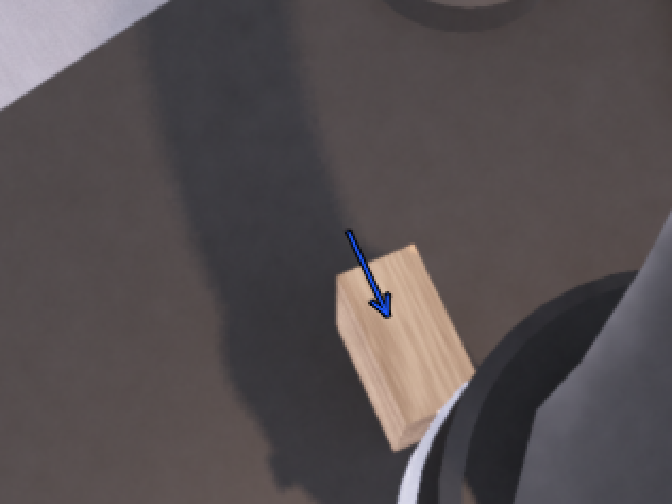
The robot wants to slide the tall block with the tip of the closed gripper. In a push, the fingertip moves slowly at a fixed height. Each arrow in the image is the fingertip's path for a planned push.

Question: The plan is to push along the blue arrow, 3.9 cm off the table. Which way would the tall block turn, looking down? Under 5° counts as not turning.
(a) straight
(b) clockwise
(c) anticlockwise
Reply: a
